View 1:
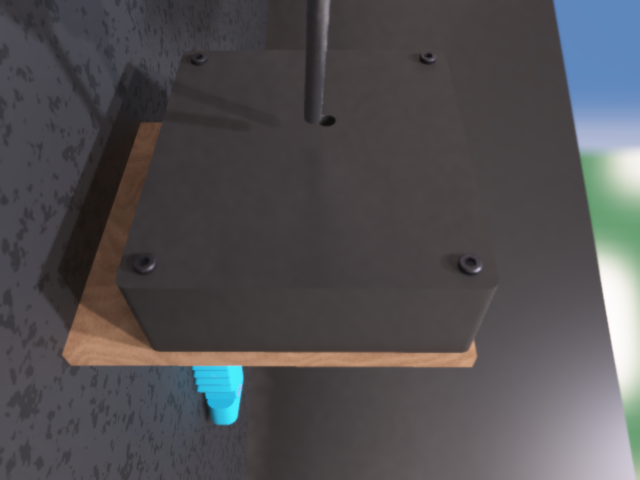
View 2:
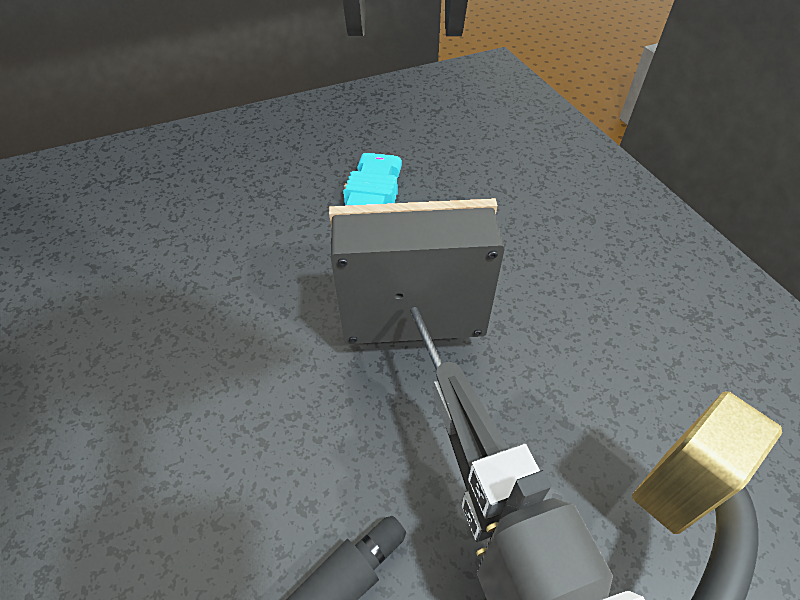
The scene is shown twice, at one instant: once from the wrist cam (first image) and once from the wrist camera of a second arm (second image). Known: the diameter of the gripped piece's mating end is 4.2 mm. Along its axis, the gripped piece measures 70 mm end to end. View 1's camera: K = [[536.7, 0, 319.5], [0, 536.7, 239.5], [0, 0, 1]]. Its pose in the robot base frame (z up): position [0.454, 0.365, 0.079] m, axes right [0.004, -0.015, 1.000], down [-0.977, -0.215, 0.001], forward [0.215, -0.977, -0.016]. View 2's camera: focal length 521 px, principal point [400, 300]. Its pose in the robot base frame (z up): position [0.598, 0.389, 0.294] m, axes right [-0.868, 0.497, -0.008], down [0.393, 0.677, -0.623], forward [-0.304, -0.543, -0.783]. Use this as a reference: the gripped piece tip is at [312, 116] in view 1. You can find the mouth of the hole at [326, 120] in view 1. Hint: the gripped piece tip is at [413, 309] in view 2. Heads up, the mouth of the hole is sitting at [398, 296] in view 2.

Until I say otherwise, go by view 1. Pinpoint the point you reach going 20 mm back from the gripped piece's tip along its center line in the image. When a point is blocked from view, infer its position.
[315, 56]

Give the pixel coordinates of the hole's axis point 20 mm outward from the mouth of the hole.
[326, 50]

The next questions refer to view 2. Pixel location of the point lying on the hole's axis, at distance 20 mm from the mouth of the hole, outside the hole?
[401, 326]

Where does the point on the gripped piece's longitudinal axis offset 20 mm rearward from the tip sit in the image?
[426, 338]

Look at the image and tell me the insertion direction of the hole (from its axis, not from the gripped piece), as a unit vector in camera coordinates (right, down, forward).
[-0.06, -0.78, 0.62]

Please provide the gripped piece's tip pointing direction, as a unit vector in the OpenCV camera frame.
[-0.30, -0.71, 0.64]

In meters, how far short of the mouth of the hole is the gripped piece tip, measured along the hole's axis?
0.0071 m

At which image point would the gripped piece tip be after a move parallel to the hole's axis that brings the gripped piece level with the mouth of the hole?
[412, 299]

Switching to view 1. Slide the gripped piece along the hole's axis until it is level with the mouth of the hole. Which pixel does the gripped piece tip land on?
[313, 139]

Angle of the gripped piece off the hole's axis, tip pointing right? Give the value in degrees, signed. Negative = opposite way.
-3

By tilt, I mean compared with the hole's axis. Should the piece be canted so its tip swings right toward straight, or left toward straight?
Right

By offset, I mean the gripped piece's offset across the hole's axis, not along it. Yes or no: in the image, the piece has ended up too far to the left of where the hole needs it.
Yes

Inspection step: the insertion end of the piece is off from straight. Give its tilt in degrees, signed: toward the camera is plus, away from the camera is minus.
-14°

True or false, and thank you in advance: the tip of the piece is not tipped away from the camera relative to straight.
False

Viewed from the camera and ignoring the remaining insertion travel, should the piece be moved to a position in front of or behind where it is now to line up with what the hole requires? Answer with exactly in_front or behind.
behind

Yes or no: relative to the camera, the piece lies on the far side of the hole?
No
